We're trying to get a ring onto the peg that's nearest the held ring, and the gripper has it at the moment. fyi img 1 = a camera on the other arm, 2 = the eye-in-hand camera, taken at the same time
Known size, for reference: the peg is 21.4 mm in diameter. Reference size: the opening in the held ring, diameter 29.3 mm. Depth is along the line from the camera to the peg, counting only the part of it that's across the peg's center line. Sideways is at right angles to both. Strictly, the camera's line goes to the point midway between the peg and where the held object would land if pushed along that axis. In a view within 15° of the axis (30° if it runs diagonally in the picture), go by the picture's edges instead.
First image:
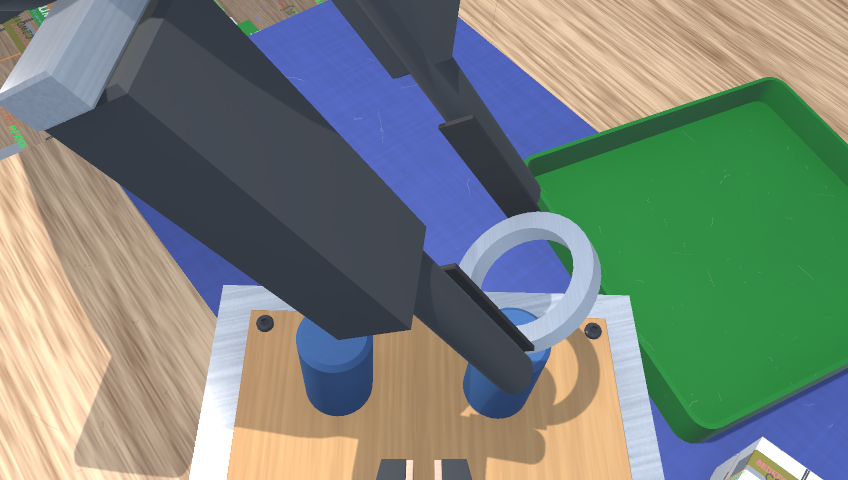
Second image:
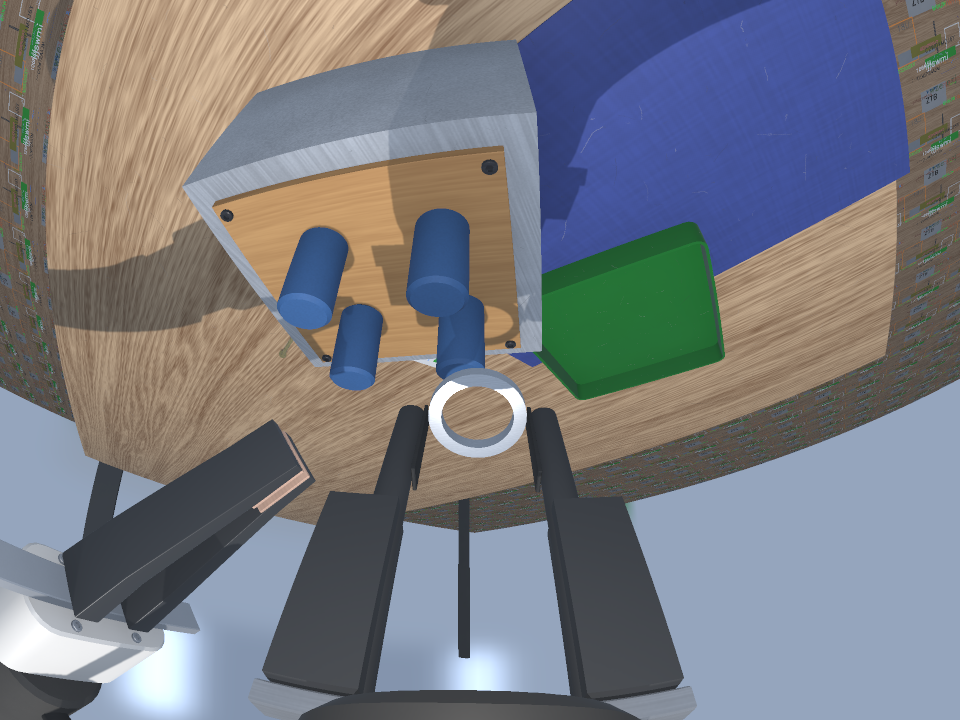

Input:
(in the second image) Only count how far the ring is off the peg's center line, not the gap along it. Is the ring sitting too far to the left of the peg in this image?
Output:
No

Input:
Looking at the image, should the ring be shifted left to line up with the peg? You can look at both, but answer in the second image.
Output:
Yes

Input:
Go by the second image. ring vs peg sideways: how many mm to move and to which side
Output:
7 mm, left

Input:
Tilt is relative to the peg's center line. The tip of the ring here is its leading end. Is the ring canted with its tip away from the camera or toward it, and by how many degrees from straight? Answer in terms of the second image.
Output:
Tip away from the camera, 34.0°

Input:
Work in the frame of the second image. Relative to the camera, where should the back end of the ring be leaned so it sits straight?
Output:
Away from the camera

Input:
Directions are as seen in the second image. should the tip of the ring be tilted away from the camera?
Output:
no
